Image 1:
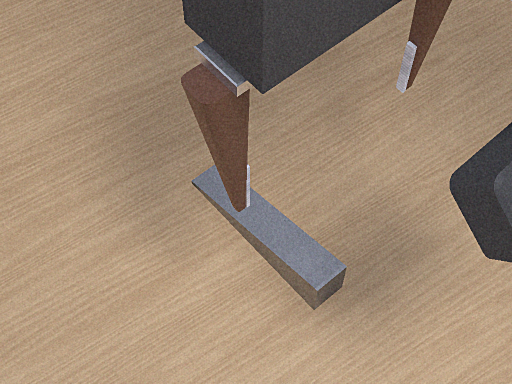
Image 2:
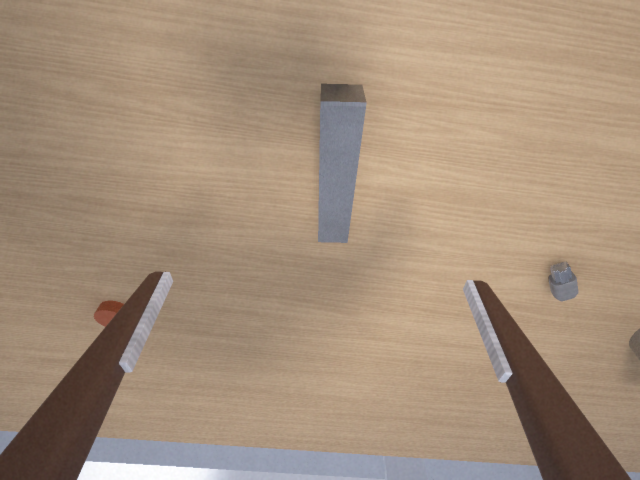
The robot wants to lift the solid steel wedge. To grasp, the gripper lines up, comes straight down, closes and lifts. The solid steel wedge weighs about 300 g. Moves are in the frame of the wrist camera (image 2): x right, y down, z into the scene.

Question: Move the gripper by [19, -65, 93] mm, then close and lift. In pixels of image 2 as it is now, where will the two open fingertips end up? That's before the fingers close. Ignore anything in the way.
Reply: [270, 153] and [429, 157]

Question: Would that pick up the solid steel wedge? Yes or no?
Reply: Yes
